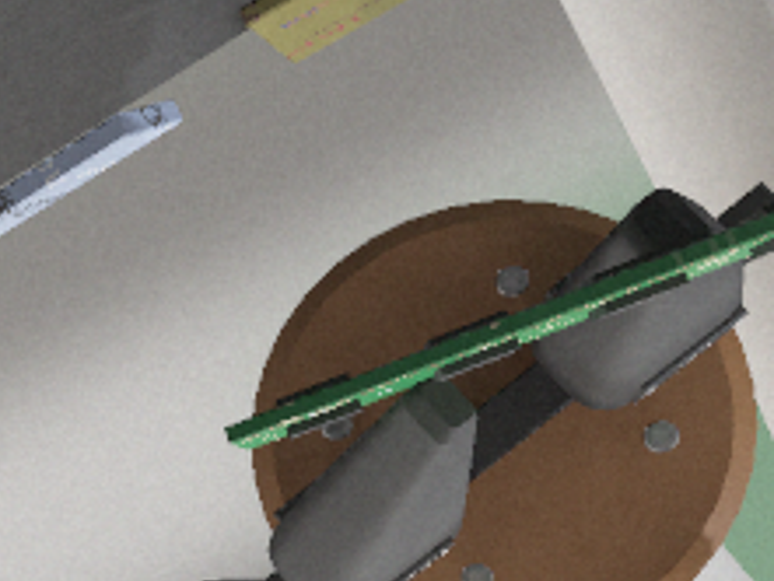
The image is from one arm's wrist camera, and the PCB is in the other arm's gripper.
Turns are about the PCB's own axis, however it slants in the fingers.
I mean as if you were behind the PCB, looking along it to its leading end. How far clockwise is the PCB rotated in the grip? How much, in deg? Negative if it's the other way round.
-19
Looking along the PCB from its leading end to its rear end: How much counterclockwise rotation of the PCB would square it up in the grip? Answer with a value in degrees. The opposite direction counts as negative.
19
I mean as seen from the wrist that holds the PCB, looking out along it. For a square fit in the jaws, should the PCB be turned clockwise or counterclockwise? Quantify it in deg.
Clockwise, 19°
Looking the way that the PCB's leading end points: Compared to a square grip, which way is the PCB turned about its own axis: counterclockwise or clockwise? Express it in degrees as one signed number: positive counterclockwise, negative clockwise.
19
